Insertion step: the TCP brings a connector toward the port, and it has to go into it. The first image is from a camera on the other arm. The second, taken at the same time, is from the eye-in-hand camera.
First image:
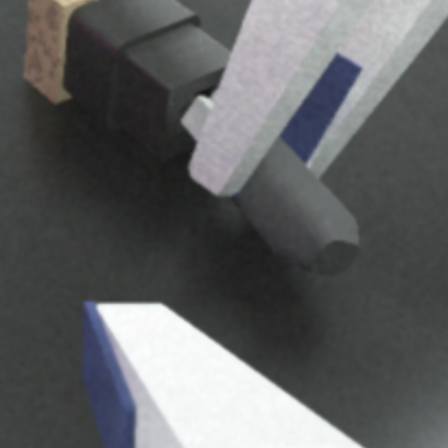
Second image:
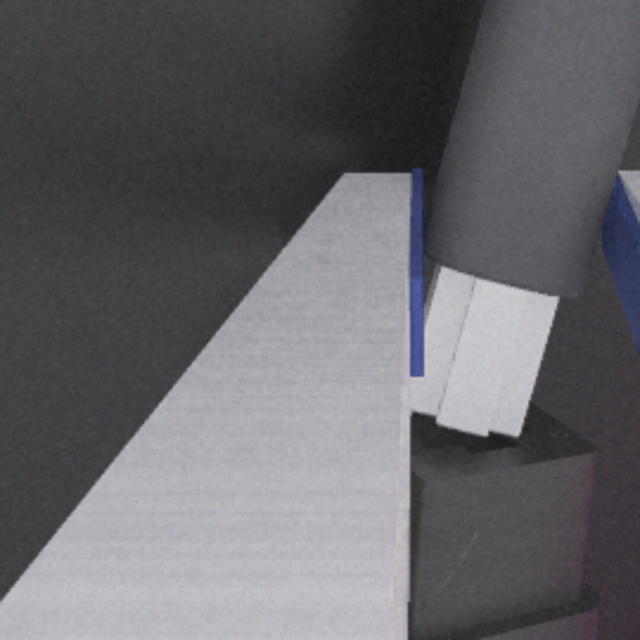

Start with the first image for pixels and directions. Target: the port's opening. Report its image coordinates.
x=201, y=111

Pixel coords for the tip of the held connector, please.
x=208, y=113

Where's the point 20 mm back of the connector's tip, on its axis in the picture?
x=257, y=169

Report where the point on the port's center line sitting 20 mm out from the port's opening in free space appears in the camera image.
x=266, y=162

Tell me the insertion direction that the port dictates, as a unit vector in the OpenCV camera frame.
[-0.52, -0.59, 0.62]

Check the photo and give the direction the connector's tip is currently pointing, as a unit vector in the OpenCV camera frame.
[-0.33, -0.64, 0.69]

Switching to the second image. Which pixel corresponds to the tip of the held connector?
x=459, y=413

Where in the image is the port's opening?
x=463, y=425

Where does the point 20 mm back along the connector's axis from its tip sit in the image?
x=513, y=221

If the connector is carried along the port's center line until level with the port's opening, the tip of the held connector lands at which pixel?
x=457, y=426

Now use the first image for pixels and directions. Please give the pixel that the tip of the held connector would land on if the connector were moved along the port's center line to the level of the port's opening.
x=203, y=110

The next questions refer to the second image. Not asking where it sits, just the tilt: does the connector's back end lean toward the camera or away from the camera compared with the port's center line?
Away

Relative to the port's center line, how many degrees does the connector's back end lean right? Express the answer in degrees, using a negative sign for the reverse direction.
10

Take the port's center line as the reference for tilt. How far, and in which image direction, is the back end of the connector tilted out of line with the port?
10° to the right

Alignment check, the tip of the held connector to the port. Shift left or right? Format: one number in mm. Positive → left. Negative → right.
-1

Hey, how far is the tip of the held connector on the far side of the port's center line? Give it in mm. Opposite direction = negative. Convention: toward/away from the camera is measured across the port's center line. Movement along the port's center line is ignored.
0

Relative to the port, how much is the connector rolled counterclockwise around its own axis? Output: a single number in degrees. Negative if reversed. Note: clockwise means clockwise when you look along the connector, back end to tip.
-30
